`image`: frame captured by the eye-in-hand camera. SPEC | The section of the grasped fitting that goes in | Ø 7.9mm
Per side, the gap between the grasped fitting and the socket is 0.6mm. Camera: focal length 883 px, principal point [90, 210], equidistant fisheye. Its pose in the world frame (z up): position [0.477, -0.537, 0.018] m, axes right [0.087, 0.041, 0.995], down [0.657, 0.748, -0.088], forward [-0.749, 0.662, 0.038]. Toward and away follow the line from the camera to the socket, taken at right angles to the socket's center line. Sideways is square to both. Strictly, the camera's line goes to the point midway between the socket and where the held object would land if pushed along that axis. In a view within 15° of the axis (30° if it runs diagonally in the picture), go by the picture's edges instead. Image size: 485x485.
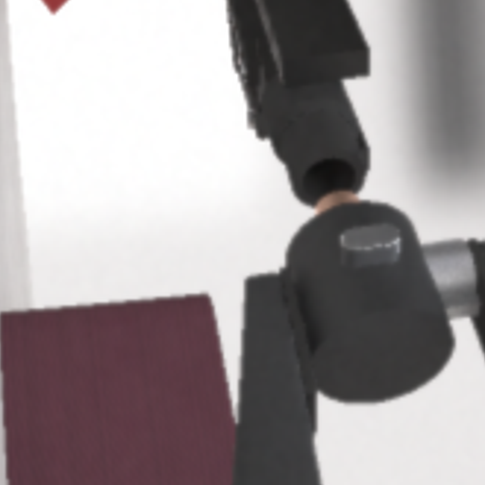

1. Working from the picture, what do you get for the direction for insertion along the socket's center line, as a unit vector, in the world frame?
[-1.00, 0.00, 0.09]
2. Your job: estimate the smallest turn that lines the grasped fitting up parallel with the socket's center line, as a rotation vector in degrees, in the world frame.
[0, 0, 0]
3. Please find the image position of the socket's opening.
[329, 179]
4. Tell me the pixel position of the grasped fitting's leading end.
[338, 209]
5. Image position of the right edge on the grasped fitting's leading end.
[362, 201]
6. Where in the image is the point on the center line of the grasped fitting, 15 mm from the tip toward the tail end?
[359, 278]
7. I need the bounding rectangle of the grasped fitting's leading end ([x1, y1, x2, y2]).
[313, 190, 362, 228]
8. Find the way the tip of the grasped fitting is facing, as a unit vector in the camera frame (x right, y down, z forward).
[0.00, -0.66, 0.75]
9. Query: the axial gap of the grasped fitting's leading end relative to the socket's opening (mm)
7
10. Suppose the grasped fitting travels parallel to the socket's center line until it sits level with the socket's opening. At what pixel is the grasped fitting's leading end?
[329, 180]
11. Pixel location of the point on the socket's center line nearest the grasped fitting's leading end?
[338, 209]
